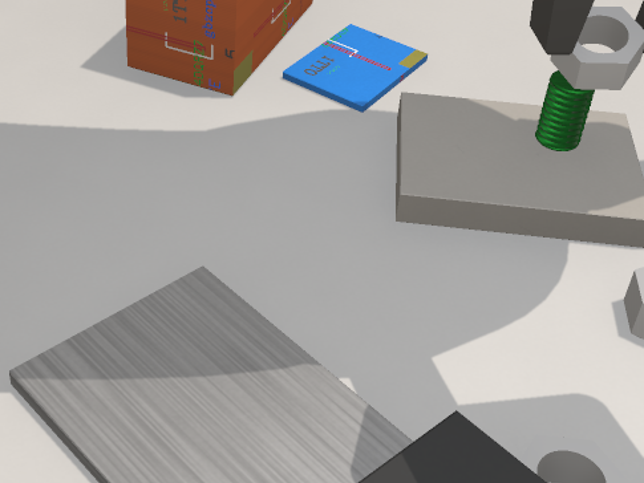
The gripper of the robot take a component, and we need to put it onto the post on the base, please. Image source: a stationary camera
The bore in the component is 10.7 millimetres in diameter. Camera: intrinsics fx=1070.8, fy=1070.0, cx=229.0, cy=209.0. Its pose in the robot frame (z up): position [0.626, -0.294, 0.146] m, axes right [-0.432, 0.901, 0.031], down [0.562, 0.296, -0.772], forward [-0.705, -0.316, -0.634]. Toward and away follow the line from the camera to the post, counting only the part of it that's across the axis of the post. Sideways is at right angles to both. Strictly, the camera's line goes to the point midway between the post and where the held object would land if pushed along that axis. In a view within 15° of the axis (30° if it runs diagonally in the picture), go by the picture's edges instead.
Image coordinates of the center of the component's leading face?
[594, 61]

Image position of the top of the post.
[573, 80]

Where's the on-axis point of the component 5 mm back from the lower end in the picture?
[598, 45]

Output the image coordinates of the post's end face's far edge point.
[576, 69]

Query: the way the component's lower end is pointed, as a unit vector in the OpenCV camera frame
[0.10, 0.57, 0.82]

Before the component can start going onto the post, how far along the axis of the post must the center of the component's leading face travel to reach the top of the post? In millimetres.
4.4 mm

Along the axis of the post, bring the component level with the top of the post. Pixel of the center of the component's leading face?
[589, 79]

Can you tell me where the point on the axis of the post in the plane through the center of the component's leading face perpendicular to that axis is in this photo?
[578, 62]

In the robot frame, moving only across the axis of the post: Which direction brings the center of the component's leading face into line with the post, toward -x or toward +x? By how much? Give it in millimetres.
+x, 1.9 mm

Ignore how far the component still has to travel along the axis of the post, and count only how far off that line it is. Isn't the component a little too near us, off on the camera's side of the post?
No

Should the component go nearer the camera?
Yes

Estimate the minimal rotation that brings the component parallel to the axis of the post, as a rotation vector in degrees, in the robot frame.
[0, -18, 0]

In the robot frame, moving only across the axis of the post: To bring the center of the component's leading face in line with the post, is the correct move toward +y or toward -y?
-y

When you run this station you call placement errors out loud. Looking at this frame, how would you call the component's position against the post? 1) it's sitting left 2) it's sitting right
2

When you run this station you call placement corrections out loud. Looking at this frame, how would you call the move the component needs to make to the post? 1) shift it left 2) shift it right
1

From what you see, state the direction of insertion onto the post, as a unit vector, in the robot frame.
[0.00, 0.00, -1.00]

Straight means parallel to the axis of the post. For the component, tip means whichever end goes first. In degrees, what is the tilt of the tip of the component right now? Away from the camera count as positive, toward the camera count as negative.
+18°

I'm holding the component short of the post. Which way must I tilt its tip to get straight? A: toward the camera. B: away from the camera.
A
